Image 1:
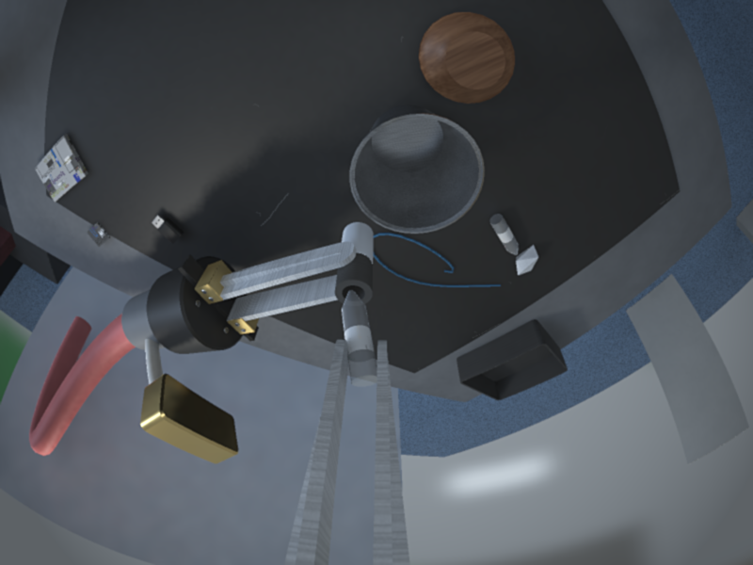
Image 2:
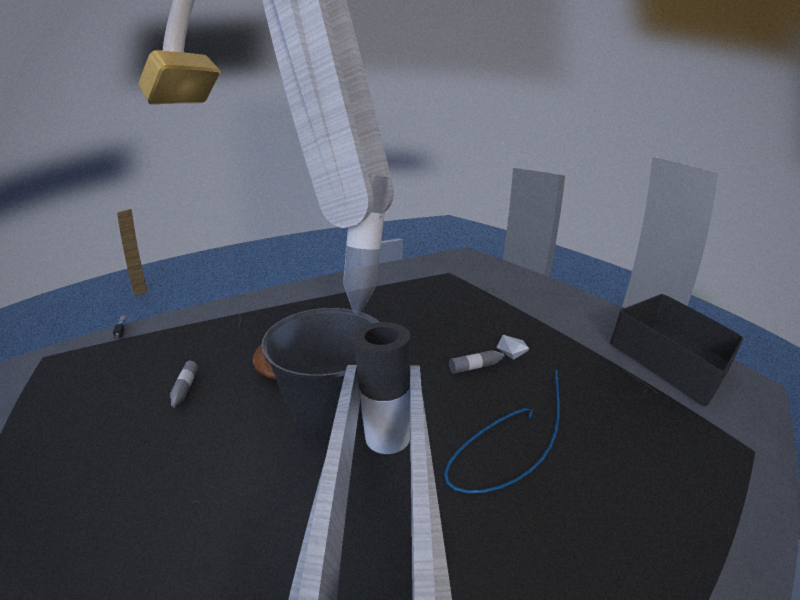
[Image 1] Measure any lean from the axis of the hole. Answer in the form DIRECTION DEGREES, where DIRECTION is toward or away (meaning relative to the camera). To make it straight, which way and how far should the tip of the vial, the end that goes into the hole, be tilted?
away 4
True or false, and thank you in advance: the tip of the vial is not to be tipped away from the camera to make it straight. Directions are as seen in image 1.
False
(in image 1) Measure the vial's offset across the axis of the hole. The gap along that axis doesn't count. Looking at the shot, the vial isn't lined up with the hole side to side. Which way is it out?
Left
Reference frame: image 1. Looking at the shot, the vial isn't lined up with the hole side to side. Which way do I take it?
Right
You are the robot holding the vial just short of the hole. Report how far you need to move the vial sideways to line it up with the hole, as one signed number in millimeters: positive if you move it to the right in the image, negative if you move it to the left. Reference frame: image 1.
+1.2 mm
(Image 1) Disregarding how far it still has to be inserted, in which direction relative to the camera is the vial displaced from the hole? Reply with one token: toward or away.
toward
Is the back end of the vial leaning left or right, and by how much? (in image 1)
Right, 10°
